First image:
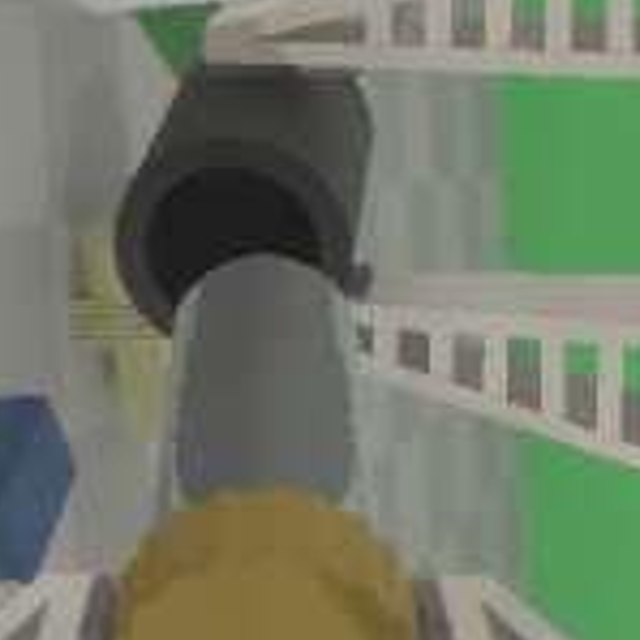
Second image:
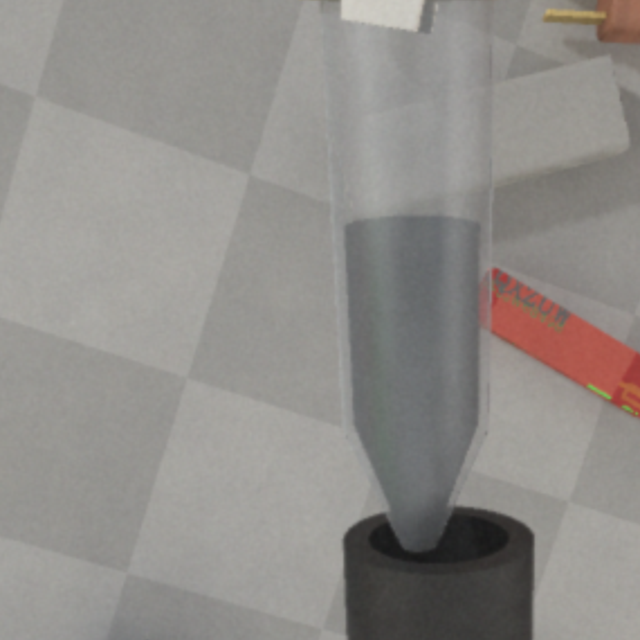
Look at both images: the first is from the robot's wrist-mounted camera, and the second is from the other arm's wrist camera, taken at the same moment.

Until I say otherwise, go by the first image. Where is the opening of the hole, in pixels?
(231, 249)
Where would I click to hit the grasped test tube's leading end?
(264, 273)
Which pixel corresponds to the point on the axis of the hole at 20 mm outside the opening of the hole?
(209, 315)
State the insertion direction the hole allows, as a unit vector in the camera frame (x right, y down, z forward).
[0.14, -0.37, 0.92]
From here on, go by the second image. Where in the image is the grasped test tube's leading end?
(419, 543)
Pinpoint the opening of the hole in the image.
(438, 536)
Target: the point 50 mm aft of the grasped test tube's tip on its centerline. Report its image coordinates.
(412, 221)
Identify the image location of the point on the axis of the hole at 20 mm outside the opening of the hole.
(437, 417)
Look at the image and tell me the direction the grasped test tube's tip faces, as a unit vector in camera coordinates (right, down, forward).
[0.01, 0.92, 0.40]
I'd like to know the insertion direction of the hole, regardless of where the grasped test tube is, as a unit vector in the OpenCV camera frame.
[0.01, 0.96, 0.30]
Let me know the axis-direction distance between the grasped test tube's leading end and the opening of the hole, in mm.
0 mm
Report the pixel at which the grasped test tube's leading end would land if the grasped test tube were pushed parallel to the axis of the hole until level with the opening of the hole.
(419, 546)
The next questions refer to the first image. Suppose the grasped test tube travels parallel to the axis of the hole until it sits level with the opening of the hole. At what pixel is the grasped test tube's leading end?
(264, 272)
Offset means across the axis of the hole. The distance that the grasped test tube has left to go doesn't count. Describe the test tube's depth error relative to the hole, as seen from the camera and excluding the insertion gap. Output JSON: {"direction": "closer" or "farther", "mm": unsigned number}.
{"direction": "farther", "mm": 2}
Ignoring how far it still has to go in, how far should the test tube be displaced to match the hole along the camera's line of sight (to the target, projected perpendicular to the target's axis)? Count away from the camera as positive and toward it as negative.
-2 mm
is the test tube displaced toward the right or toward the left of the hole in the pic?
toward the right
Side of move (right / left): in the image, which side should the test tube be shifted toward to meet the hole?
Left
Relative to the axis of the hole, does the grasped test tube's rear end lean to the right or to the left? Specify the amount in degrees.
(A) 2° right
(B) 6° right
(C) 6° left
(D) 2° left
B
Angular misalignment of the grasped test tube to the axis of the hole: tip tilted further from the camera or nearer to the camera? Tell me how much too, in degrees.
Further, 2°
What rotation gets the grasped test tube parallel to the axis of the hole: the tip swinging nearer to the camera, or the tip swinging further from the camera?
Nearer
